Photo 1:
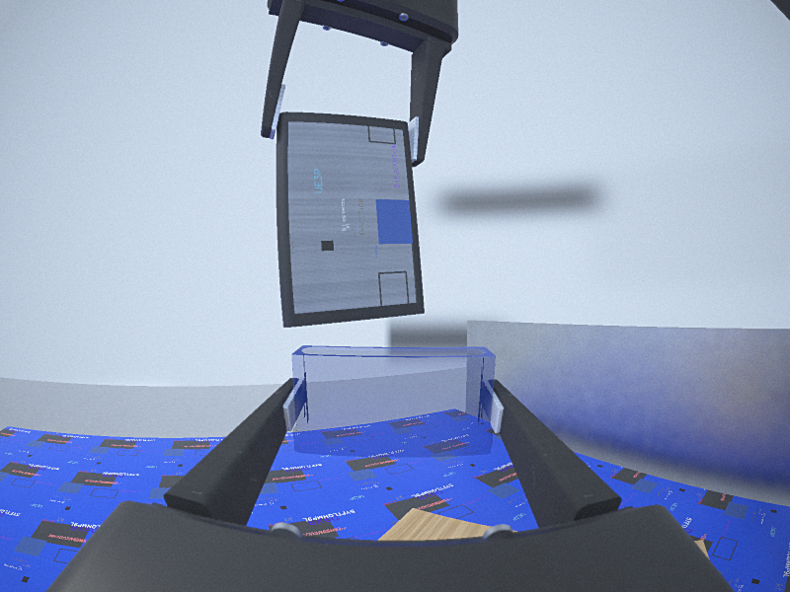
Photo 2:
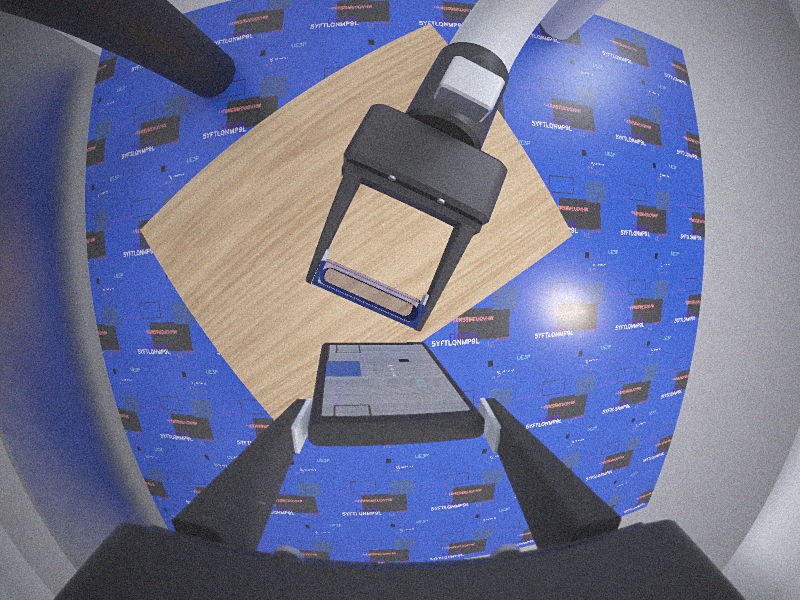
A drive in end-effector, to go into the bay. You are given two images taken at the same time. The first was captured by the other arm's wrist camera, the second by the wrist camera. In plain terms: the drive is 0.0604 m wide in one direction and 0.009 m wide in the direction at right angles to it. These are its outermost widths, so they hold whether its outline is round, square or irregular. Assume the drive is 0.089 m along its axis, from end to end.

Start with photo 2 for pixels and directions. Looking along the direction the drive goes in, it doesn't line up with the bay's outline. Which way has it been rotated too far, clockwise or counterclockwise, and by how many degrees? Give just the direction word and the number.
counterclockwise 22.8
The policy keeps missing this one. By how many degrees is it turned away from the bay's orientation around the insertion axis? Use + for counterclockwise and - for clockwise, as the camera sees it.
22.8°
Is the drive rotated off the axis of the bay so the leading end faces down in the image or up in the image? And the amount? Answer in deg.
Up, 4.9°
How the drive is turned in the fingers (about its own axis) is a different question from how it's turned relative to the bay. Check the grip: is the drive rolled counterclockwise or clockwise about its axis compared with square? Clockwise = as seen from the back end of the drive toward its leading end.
Clockwise
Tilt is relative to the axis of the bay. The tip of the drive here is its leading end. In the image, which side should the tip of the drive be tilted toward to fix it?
Right
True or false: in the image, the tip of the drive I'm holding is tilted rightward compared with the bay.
False
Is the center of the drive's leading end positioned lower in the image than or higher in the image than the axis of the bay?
Lower
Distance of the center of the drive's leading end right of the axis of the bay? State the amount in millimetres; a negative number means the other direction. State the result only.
+2.7
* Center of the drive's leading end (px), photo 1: (357, 319)
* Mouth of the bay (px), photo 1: (393, 351)
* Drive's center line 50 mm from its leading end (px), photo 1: (348, 200)
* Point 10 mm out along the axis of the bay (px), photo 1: (393, 322)
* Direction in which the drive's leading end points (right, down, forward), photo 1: [0.08, 1.00, 0.01]
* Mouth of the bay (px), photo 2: (369, 295)
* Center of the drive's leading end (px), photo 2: (375, 350)
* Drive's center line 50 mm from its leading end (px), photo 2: (385, 386)
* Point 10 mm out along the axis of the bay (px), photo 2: (369, 296)
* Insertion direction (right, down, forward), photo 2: [-0.11, -0.09, 0.99]
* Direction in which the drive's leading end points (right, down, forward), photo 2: [-0.16, -0.18, 0.97]
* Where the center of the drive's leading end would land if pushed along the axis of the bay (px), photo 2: (374, 347)
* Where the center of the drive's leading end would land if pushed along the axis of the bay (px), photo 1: (357, 336)
